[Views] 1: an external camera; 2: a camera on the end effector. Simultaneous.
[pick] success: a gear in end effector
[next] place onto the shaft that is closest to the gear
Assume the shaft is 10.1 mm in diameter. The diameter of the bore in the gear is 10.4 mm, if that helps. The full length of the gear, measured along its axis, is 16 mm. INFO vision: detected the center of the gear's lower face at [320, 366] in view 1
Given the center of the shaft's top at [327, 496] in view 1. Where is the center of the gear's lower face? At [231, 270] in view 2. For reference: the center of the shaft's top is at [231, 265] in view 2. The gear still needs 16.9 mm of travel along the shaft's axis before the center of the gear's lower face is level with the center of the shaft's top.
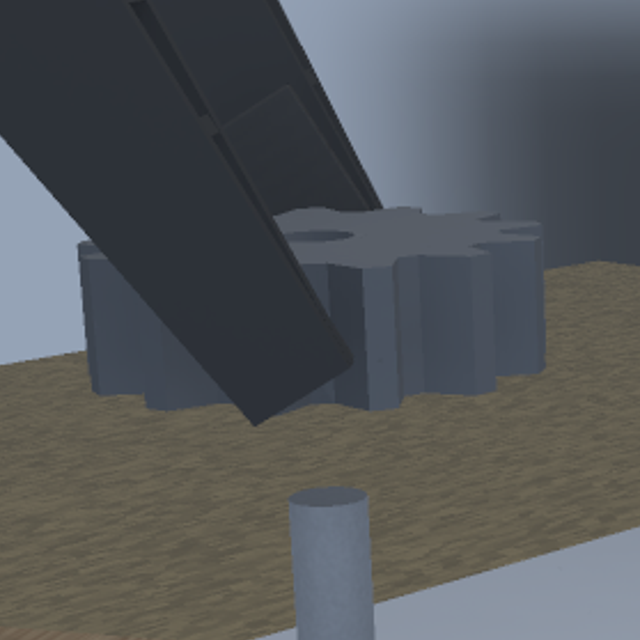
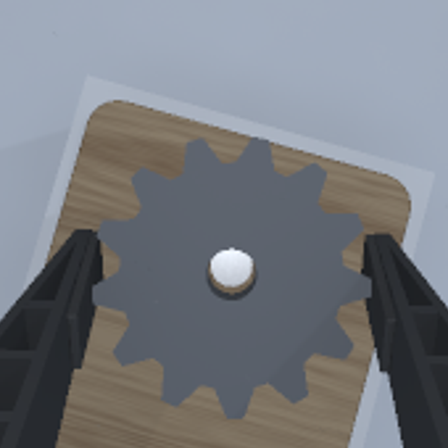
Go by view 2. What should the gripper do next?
It's lined up and straight, so push it straight on.

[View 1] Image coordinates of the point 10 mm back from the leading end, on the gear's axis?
[315, 286]

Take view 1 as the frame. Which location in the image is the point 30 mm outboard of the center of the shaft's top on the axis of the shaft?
[314, 262]

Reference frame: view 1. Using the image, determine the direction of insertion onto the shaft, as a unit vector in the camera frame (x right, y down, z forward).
[0.02, 0.96, 0.29]

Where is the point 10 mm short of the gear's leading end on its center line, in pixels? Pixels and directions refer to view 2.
[231, 273]

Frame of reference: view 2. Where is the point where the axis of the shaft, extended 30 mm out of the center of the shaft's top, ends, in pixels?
[231, 273]

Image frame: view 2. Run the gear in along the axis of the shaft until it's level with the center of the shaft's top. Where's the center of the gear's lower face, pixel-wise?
[231, 265]

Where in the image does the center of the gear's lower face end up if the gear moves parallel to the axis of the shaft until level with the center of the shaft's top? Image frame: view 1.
[327, 496]
